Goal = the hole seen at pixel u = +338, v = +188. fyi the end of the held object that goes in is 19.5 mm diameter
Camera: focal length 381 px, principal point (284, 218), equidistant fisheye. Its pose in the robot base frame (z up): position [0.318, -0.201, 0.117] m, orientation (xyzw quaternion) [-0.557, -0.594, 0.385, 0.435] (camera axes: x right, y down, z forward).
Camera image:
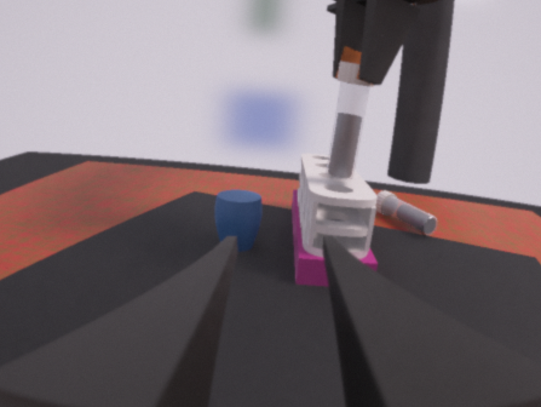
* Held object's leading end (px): (339, 175)
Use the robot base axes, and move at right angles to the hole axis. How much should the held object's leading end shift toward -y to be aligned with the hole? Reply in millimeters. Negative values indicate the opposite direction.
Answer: 2.2
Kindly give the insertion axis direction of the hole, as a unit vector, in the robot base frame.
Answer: [0.00, 0.00, -1.00]
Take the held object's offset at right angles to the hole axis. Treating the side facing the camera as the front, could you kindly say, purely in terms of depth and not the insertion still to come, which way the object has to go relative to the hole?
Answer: Toward the front
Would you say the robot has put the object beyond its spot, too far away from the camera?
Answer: Yes
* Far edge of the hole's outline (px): (339, 185)
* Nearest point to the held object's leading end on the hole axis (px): (339, 181)
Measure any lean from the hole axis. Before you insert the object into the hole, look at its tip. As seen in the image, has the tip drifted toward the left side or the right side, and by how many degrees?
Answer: The left side, 3 degrees
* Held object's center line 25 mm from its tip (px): (345, 141)
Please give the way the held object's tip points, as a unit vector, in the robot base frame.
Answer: [-0.09, -0.04, -0.99]
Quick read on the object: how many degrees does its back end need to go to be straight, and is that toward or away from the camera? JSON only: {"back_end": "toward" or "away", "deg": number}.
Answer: {"back_end": "away", "deg": 5}
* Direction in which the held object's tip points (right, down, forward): [-0.13, 0.90, 0.41]
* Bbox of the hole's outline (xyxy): [323, 184, 353, 192]
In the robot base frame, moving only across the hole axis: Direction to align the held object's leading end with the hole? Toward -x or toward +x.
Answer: +x
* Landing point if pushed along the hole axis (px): (338, 183)
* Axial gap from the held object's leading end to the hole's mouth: 5.1 mm
